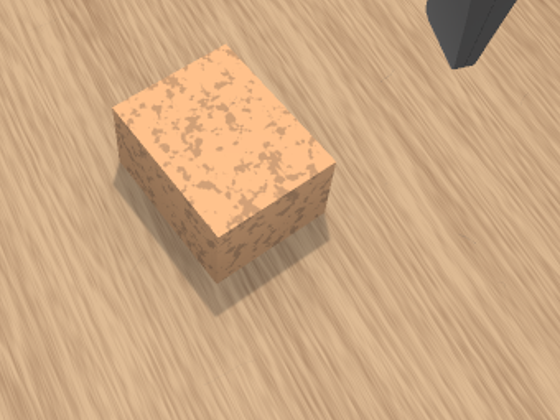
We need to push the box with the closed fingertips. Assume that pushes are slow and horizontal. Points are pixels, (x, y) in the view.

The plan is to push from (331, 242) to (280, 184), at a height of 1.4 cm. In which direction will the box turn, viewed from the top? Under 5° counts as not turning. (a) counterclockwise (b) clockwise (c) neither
a
